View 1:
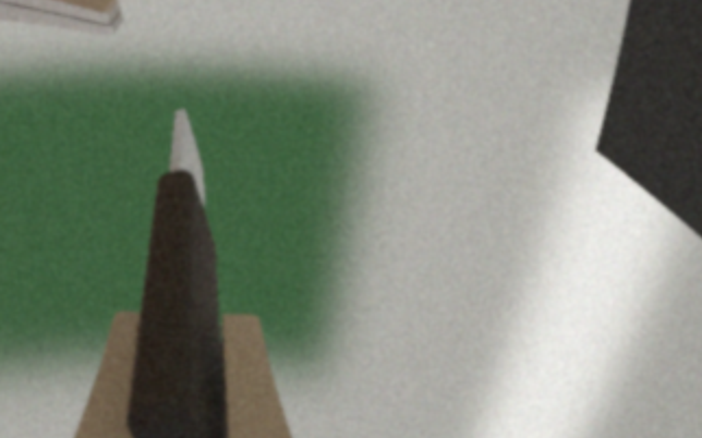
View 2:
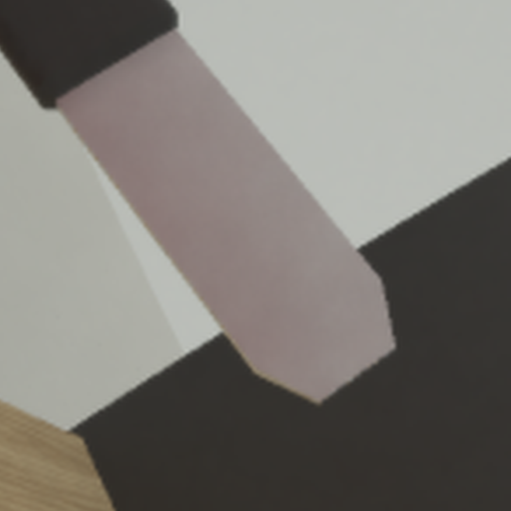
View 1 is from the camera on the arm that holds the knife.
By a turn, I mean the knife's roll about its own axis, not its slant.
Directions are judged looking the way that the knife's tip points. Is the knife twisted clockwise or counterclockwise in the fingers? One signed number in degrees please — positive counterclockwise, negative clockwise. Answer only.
18

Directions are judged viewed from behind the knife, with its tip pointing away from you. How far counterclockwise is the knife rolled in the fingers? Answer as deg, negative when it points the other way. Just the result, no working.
18

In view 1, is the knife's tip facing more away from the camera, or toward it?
away

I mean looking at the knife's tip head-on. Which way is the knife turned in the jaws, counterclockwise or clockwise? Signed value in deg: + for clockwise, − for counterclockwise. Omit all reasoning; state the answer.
18

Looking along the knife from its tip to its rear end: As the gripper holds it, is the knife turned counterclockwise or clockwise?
clockwise
